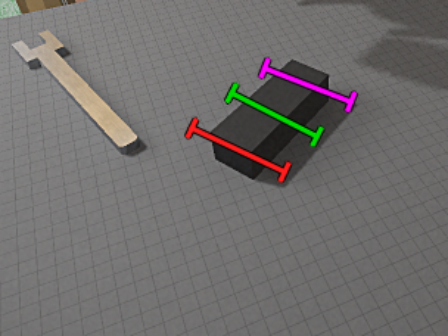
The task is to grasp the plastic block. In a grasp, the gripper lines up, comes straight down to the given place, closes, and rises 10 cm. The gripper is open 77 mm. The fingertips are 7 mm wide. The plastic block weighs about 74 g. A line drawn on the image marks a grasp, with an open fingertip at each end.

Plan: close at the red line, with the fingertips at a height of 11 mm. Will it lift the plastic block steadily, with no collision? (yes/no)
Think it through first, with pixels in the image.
Open fingertips: [191, 128] and [284, 171]
Way in: clear.
The fingers overlap it by 15 mm from their tips.
Width at the pads: 33 mm
Once gripped, the pads press on it about 5° from head-on.
Weight: about 74 g
Center of mass: [274, 115], 38 mm horizontally from the middle of where it's gripped
The pads can hold that.
Answer: yes
